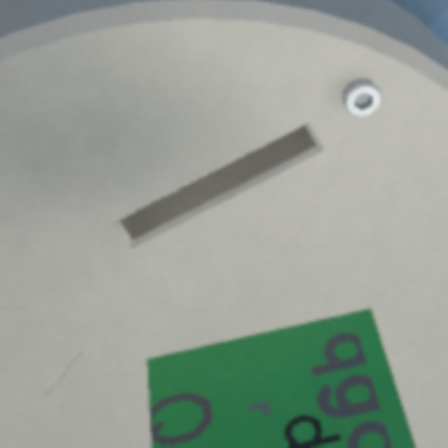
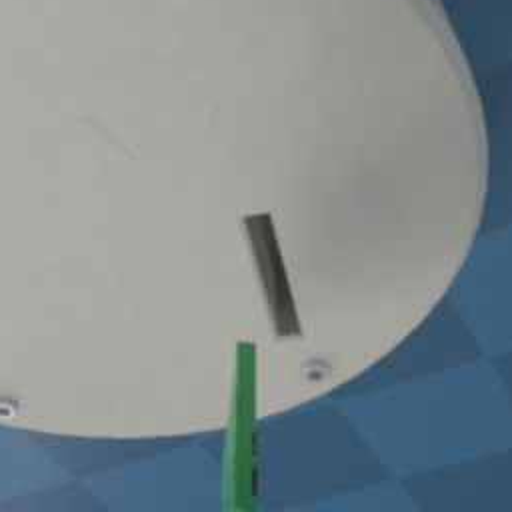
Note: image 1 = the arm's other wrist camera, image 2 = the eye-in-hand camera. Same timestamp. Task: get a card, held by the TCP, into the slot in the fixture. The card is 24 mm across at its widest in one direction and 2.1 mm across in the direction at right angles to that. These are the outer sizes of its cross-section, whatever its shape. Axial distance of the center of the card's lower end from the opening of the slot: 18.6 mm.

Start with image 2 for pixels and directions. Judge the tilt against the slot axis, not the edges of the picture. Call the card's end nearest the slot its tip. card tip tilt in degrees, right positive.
2

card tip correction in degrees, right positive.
-2

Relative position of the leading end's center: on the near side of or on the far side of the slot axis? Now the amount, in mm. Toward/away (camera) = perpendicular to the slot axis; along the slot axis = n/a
0 mm

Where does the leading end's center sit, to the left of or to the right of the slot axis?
left

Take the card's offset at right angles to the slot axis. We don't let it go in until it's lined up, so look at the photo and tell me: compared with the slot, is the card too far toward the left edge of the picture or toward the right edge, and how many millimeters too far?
Toward the left edge, 6 mm

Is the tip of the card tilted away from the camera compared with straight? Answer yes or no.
yes

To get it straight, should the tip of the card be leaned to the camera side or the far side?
Lean it 2° to the camera side.

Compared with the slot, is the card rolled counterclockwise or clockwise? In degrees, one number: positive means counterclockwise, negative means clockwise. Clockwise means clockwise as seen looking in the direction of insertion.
-16

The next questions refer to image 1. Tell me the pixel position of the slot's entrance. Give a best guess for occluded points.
[218, 186]

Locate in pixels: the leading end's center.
[260, 338]

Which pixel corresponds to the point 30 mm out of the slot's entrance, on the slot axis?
[263, 393]

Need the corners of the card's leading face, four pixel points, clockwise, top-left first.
[146, 357], [370, 306], [372, 320], [150, 371]

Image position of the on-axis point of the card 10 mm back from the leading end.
[276, 424]

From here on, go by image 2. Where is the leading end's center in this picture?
[238, 405]

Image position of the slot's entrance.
[274, 281]

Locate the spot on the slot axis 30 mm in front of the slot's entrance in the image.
[291, 499]

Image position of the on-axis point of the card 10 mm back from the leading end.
[237, 486]

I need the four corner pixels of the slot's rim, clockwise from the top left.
[243, 219], [270, 215], [302, 337], [278, 339]

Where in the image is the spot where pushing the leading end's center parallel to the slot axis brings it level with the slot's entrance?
[235, 283]

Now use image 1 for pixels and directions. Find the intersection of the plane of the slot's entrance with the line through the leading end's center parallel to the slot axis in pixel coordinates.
[233, 220]

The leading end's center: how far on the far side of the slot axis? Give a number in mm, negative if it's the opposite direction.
5

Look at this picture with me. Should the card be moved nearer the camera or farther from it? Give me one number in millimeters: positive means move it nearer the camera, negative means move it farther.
+5 mm
